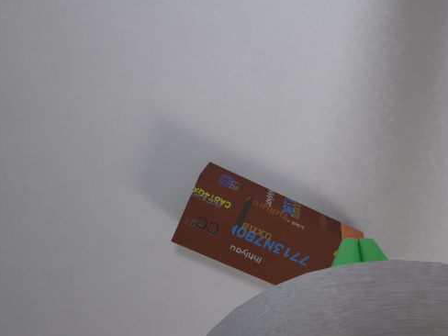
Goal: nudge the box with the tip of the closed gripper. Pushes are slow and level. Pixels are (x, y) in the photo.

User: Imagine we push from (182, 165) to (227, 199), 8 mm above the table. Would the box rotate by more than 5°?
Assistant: No.

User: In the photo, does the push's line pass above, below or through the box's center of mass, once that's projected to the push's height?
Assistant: Through it

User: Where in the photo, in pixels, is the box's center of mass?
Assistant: (270, 236)

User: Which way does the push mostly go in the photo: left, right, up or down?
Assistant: right
